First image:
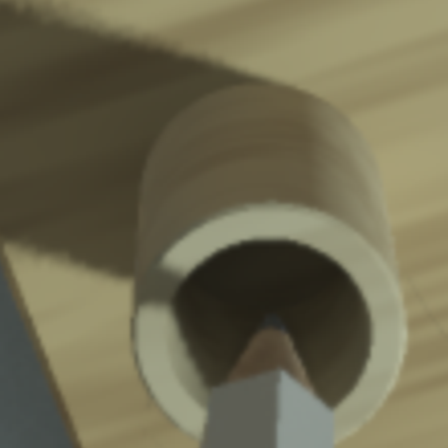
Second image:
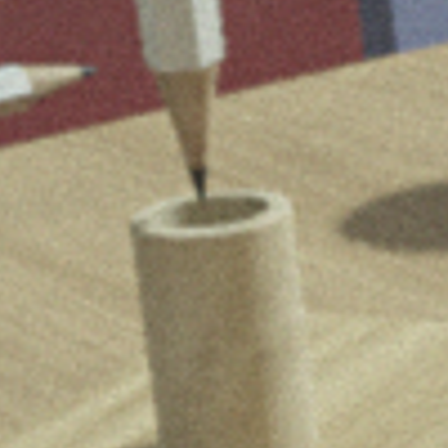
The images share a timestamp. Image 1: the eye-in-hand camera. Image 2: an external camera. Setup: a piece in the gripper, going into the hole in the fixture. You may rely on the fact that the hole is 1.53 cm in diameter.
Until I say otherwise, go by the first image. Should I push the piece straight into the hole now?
Not yet. Tilt the piece's back end 2.7° to the right and 3.6° nearer to the camera, pivoting on its leading end. Then push it straight in.
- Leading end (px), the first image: (272, 320)
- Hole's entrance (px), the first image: (269, 335)
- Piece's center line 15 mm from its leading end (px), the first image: (267, 410)
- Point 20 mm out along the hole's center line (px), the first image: (274, 441)
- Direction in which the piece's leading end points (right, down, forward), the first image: [-0.06, -0.48, 0.87]
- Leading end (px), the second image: (201, 198)
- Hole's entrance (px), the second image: (209, 211)
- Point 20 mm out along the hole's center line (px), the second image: (190, 55)
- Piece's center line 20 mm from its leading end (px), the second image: (182, 46)
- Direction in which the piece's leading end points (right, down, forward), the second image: [0.13, 0.92, 0.38]
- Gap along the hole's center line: 1.4 mm
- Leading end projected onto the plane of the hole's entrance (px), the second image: (202, 209)
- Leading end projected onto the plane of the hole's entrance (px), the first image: (272, 313)

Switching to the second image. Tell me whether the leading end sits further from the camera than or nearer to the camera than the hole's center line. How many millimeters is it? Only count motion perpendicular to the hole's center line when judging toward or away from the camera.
Further, 1.5 mm

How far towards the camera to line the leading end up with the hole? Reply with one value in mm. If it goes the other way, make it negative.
1.5

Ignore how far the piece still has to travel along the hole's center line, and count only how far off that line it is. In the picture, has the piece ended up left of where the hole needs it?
Yes

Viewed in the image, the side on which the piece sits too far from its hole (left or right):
Left
